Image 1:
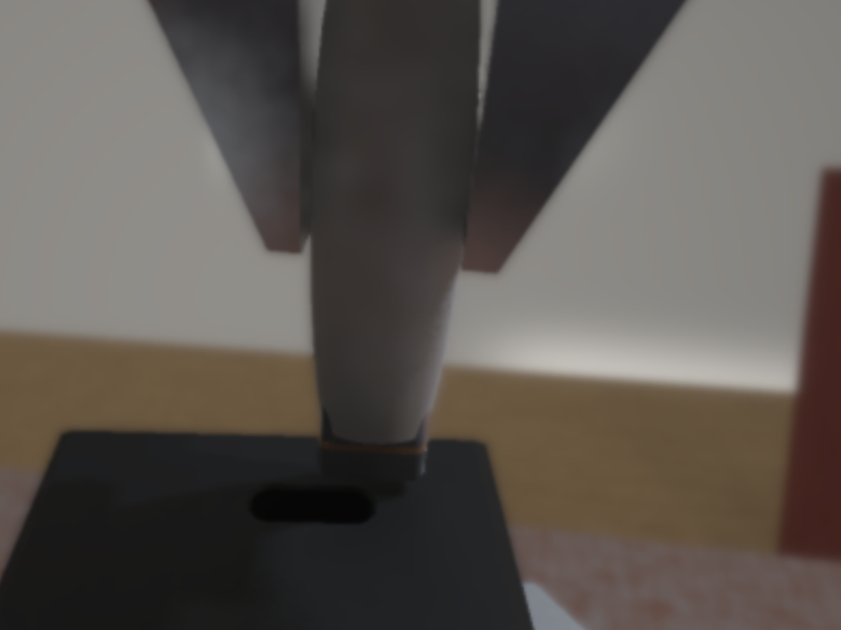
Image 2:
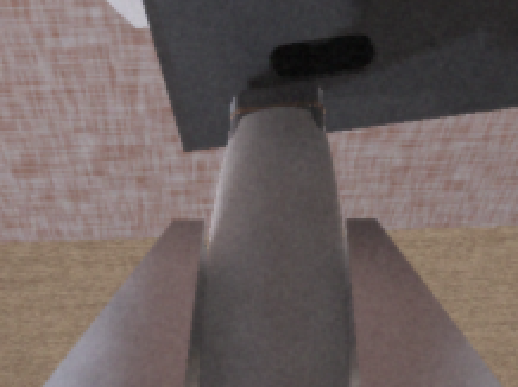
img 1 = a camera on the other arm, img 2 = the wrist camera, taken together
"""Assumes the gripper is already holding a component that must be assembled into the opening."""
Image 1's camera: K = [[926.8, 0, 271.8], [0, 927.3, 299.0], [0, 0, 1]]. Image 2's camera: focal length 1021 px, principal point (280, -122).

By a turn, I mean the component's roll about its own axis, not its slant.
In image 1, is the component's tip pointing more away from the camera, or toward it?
away
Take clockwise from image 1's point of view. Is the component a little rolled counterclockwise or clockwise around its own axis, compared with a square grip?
counterclockwise
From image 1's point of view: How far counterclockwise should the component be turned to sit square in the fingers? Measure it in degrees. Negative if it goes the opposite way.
-7.1
